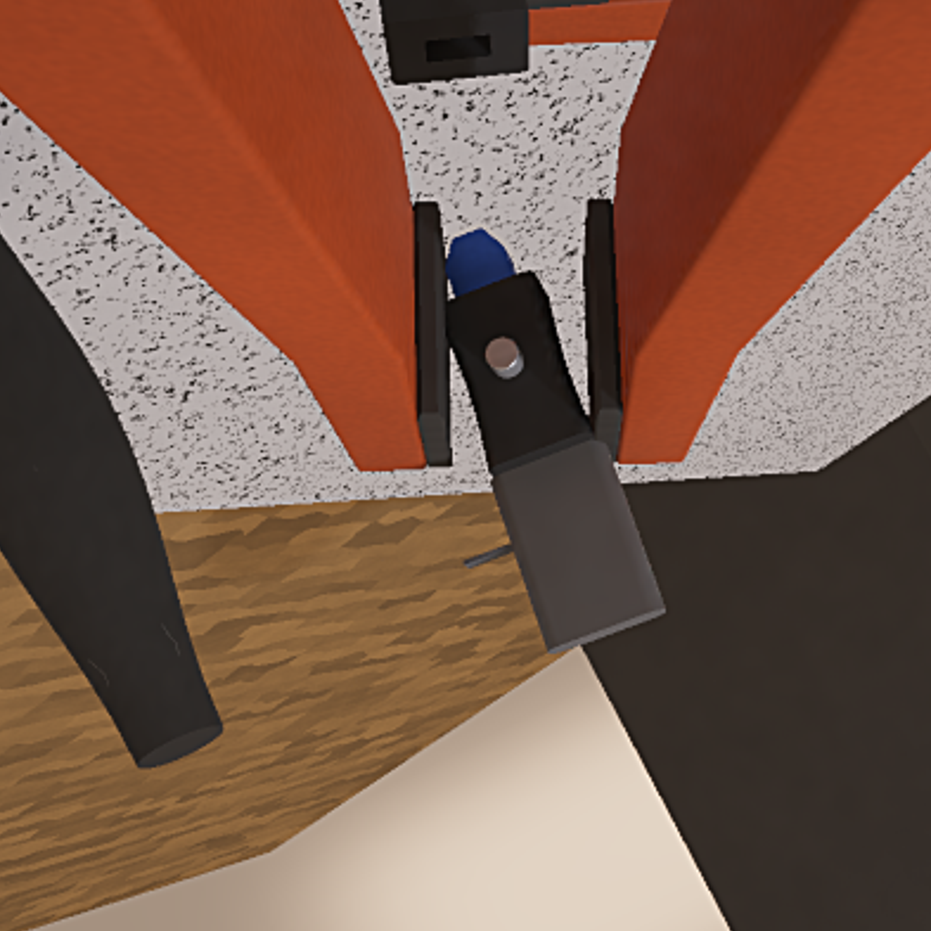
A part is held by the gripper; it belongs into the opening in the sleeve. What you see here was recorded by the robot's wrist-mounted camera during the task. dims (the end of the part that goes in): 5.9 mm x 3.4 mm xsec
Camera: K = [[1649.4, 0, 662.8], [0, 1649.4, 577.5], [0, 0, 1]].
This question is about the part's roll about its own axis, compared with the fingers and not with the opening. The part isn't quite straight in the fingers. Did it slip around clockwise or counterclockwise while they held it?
It slipped around counterclockwise, 12.0 degrees.

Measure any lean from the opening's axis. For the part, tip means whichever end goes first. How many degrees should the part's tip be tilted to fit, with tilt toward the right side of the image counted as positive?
10.3°

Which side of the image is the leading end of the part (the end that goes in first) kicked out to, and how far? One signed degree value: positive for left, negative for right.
10.3°

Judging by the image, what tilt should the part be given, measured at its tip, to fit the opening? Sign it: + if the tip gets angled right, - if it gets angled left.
10.3°

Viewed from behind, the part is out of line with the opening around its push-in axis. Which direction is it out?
Counterclockwise

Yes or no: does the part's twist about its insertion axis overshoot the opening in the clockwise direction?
No

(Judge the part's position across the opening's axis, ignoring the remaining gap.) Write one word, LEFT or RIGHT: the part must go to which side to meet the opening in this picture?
RIGHT
